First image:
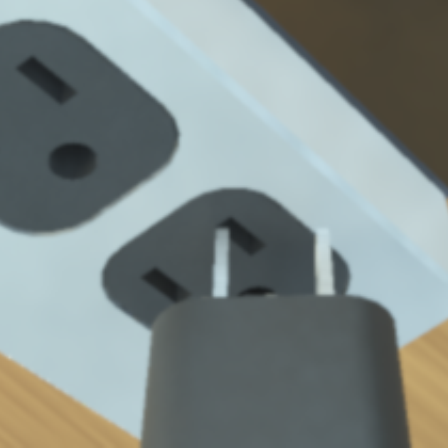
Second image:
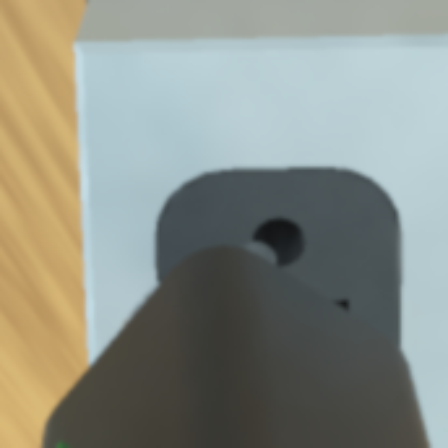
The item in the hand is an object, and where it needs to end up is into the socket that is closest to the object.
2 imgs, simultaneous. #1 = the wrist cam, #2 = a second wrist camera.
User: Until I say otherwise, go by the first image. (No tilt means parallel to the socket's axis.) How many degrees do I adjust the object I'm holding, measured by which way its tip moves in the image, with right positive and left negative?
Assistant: -5°
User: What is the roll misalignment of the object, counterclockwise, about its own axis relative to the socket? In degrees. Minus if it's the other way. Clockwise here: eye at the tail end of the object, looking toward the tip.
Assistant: -39
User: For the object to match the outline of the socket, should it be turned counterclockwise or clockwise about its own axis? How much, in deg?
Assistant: 39 degrees counterclockwise
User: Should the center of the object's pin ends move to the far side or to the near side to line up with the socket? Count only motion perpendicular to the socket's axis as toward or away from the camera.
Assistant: Far side
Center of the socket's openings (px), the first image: [228, 280]
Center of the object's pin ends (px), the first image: [272, 272]
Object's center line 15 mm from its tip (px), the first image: [273, 371]
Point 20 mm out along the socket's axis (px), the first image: [239, 415]
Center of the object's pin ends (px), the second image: [220, 297]
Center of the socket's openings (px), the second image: [279, 290]
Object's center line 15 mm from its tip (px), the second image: [226, 393]
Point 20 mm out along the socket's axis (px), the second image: [283, 409]
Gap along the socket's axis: 0.0023 m
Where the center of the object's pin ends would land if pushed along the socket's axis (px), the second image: [220, 285]
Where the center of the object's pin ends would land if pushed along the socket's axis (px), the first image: [270, 258]
